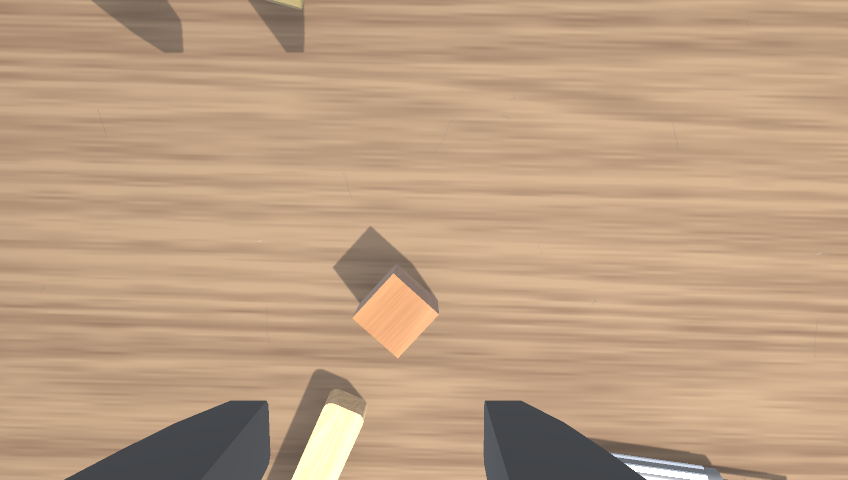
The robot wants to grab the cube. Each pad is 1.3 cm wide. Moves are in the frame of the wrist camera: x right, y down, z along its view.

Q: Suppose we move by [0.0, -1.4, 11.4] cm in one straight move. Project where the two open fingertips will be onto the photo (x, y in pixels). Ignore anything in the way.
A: [350, 298] and [453, 298]

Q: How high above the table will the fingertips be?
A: 3.9 cm

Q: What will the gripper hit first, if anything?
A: Nothing

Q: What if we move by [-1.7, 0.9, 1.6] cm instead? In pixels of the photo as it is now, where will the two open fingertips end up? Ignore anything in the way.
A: [216, 441] and [402, 441]

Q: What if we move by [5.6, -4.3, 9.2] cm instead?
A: [490, 228] and [605, 227]
